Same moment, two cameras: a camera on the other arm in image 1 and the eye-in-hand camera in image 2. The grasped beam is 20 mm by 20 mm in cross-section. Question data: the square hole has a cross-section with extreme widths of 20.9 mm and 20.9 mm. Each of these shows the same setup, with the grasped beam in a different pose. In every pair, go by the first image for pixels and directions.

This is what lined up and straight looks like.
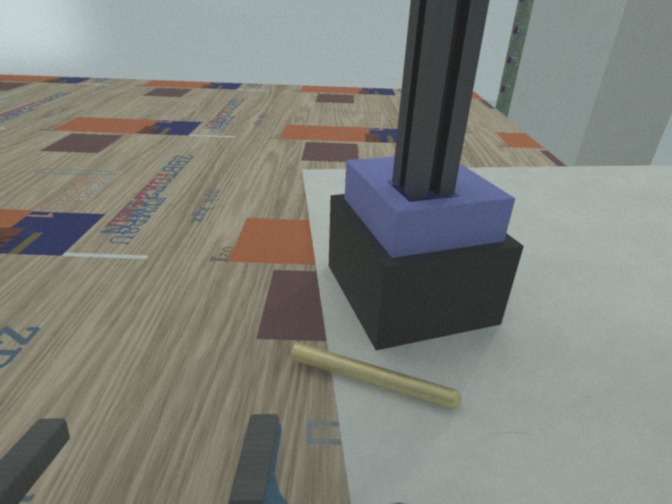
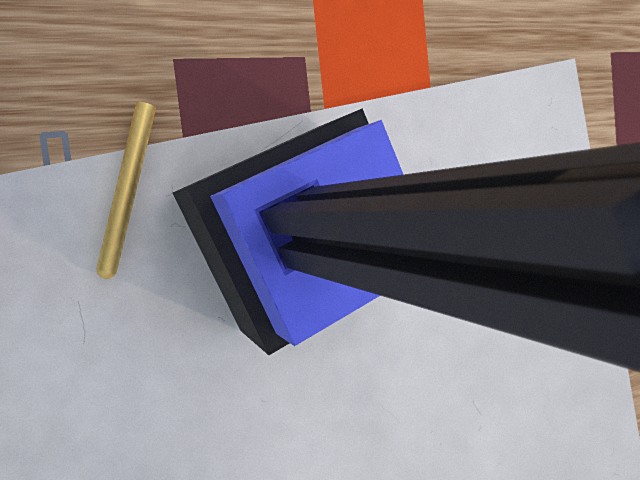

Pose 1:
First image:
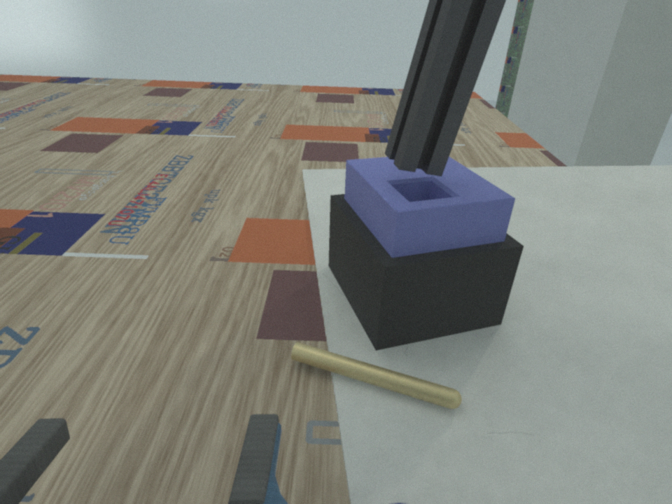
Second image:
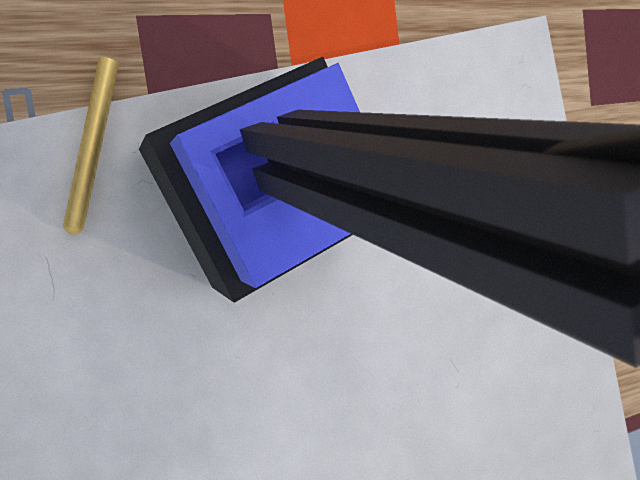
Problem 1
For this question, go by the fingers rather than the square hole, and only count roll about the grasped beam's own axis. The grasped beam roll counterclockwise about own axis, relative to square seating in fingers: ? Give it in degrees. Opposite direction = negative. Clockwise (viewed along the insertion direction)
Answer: -4.3
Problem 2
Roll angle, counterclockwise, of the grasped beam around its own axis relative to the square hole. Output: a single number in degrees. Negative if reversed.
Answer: -5.7
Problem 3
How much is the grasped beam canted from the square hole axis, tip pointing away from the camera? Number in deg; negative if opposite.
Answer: -4.1
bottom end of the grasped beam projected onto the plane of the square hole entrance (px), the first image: (409,183)
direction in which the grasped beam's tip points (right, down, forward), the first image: [-0.23, 0.85, 0.47]
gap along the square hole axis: 8.9 mm

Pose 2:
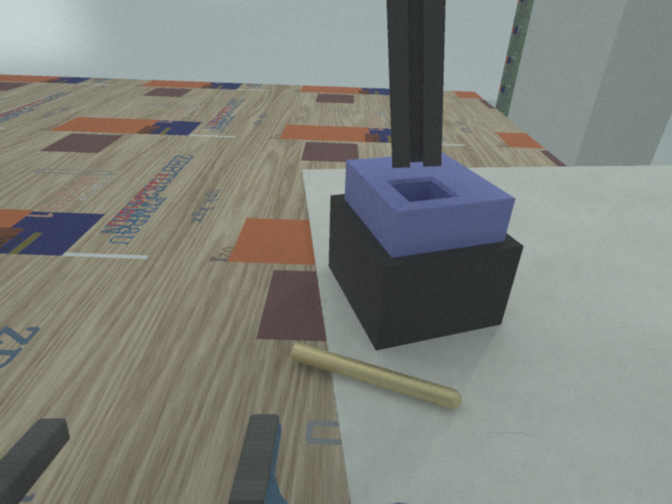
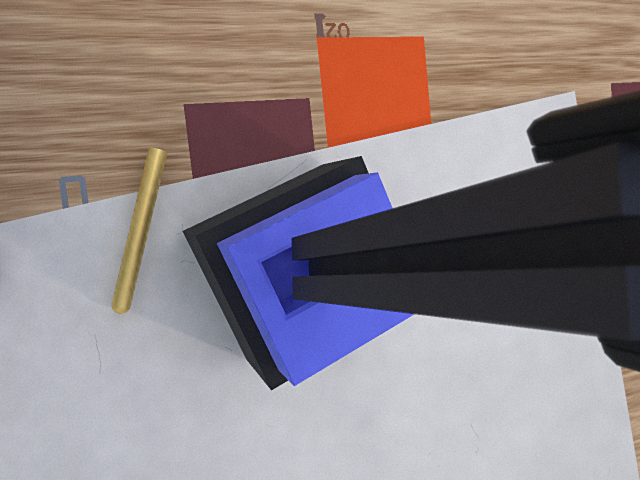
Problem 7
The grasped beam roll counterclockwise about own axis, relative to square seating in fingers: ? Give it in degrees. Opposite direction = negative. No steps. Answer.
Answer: -26.3
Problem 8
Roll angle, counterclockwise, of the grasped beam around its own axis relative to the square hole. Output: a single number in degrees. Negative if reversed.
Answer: -26.2
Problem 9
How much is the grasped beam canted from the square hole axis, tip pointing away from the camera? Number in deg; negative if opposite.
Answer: 2.3
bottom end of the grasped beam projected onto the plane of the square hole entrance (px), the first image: (413,184)
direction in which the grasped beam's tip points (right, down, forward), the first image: [0.10, 0.85, 0.52]
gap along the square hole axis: 12.1 mm
